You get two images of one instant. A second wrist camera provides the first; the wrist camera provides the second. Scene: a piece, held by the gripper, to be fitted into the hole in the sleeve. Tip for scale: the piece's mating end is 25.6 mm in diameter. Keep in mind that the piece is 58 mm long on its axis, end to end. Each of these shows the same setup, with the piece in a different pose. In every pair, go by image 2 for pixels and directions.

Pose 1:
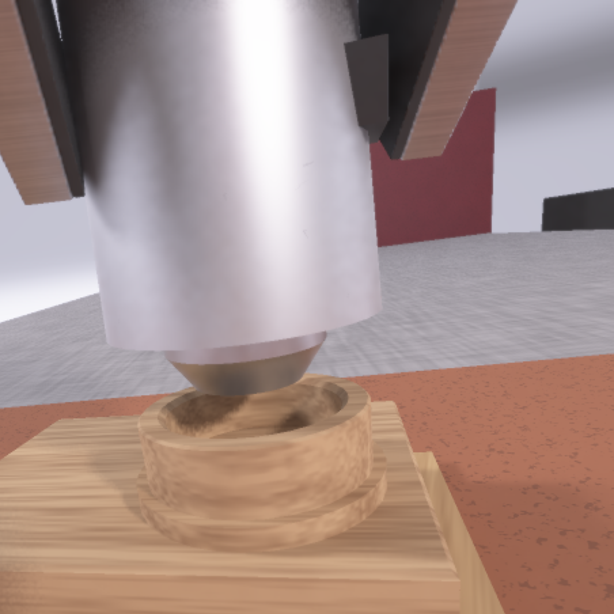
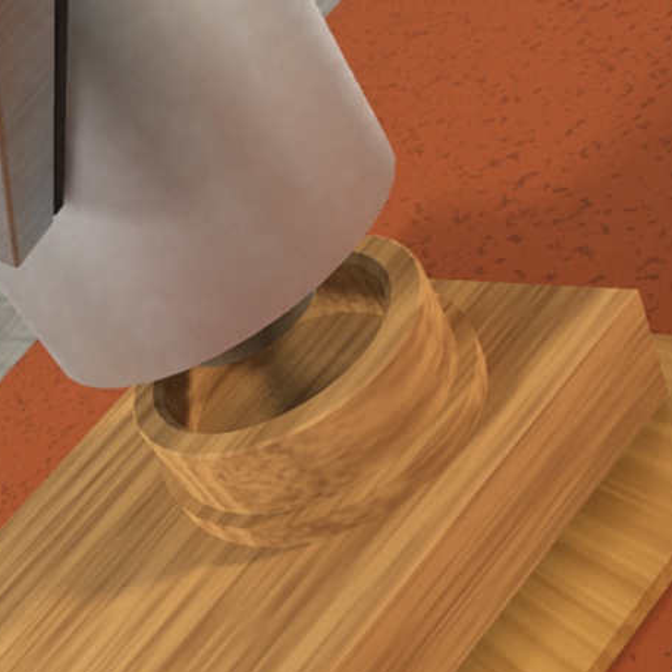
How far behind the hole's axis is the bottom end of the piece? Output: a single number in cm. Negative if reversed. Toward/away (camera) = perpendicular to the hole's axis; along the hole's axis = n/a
0.00
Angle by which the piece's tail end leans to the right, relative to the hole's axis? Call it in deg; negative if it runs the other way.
0
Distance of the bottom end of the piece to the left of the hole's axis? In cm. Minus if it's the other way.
0.00
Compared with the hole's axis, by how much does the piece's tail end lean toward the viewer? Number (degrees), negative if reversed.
0

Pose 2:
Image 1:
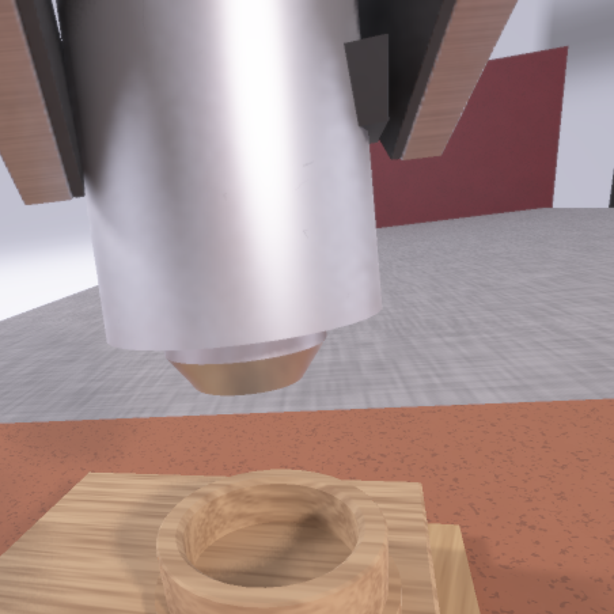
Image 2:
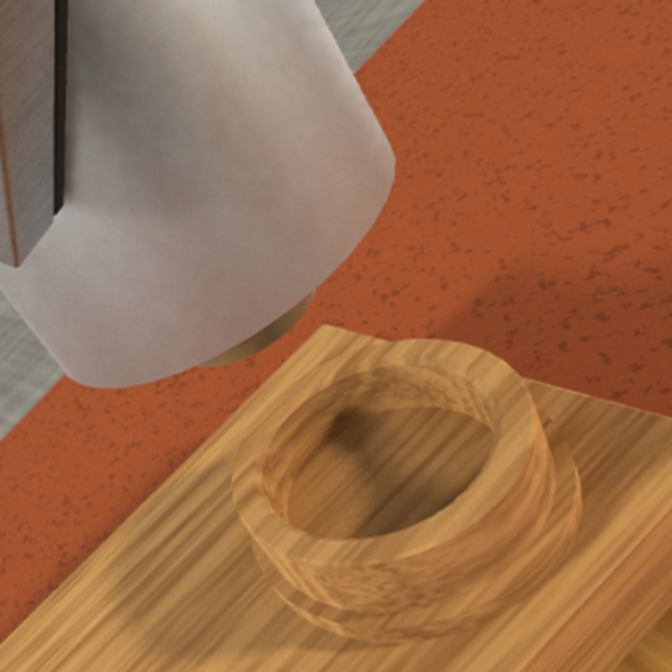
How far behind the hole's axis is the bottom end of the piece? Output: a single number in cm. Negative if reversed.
0.44
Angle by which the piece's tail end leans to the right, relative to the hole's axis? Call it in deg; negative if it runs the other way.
-2
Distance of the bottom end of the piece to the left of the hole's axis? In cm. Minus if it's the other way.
0.48
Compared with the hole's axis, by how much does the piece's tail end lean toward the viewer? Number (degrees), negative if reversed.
-2

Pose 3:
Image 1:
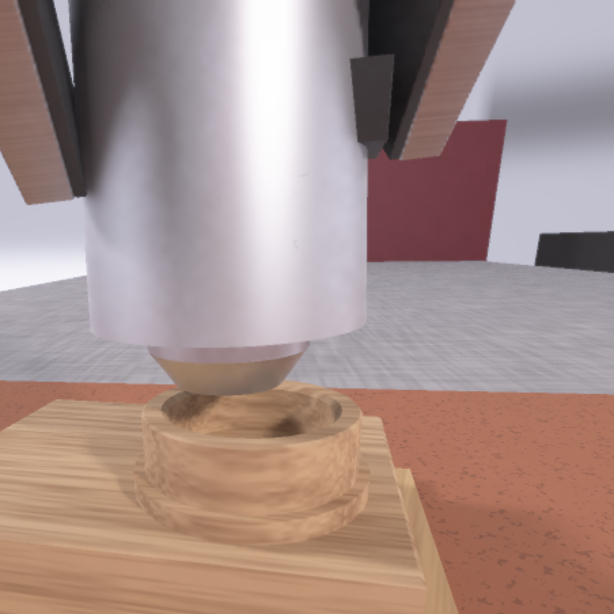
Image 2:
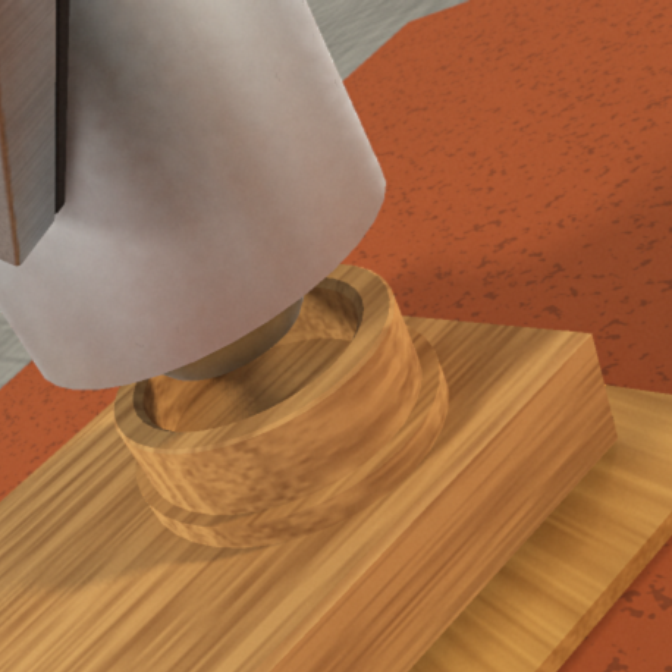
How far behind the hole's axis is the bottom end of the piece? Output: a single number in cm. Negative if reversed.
-0.55
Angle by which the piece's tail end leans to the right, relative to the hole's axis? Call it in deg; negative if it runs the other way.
-1
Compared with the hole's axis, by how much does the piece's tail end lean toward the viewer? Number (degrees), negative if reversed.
1

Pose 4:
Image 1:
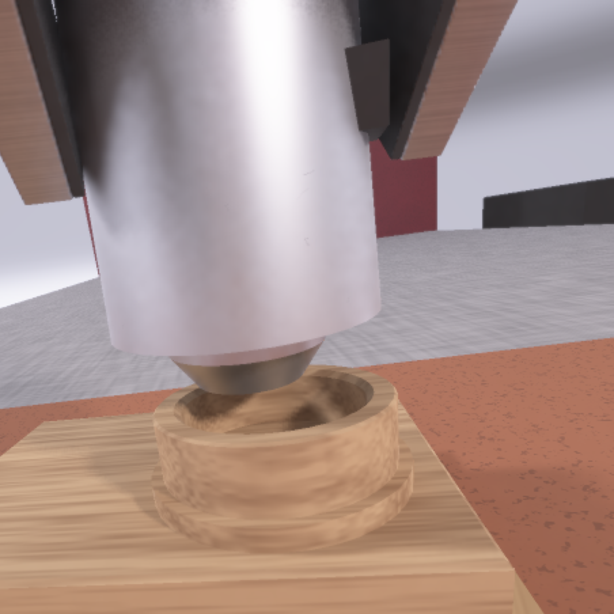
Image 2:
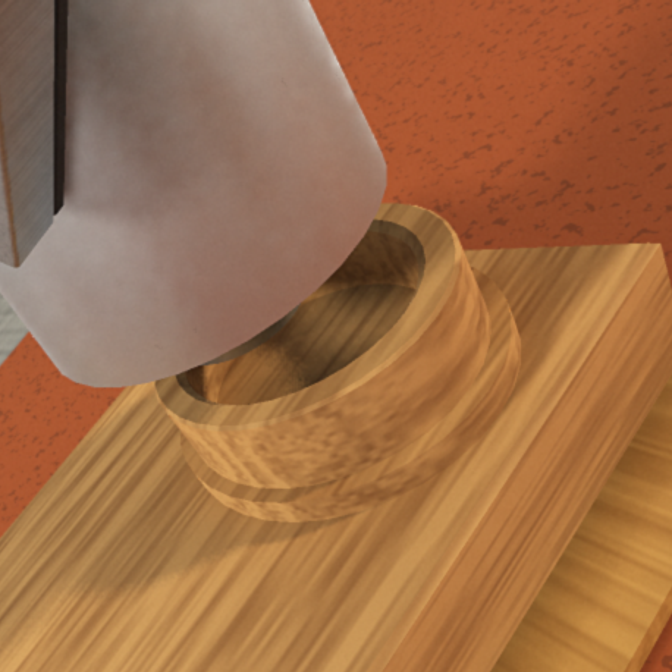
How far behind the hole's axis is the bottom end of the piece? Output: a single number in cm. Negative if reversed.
0.17
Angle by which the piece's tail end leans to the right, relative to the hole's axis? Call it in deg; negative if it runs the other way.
1
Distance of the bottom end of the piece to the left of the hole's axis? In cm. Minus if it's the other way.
0.53
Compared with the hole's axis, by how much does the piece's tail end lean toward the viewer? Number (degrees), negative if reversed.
2

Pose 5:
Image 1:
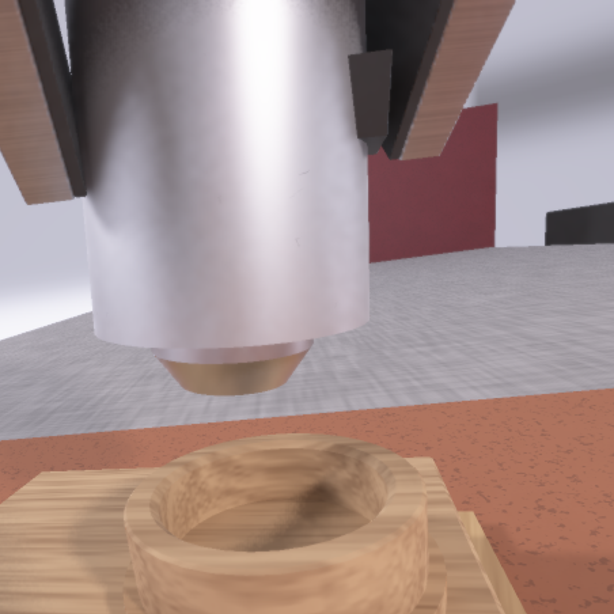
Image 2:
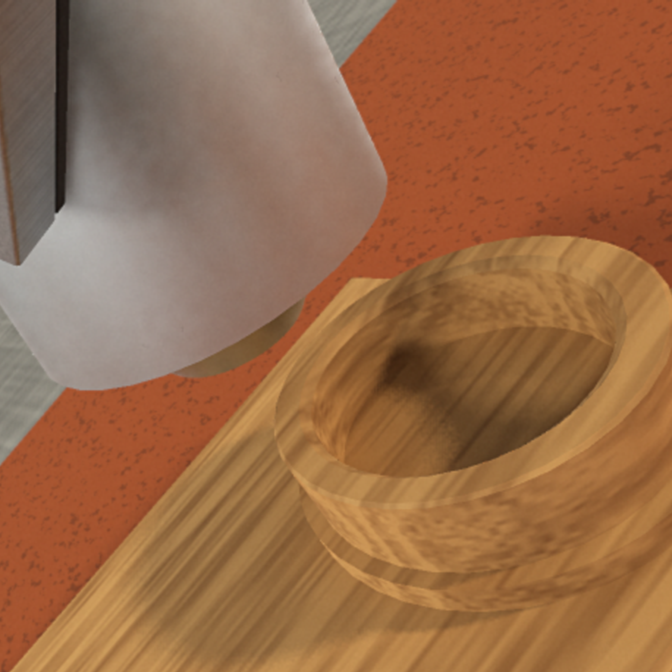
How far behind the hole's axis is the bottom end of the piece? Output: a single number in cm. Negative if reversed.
1.25
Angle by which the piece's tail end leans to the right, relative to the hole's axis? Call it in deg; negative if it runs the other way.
5
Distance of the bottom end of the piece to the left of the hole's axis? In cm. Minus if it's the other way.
1.65
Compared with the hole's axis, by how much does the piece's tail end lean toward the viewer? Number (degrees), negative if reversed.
-1

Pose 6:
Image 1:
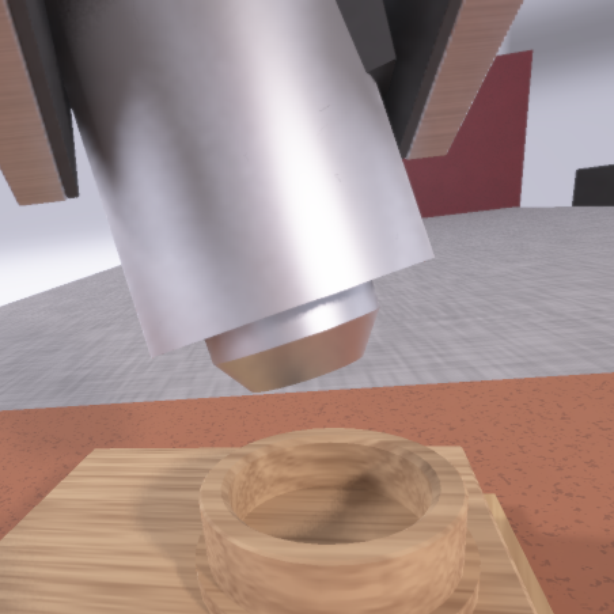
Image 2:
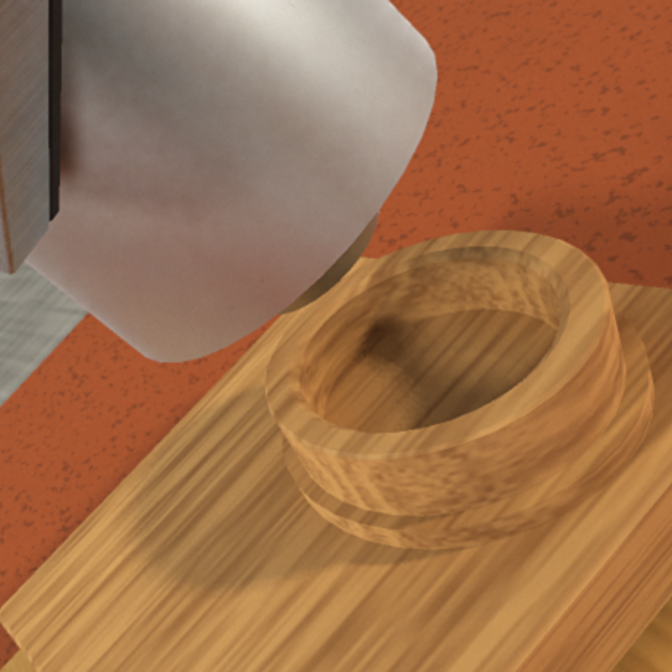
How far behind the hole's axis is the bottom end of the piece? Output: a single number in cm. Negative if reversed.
0.39
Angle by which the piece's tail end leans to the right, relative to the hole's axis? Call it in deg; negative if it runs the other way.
-17
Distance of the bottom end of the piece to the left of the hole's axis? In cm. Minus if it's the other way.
0.62
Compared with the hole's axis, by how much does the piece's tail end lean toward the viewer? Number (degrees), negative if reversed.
2
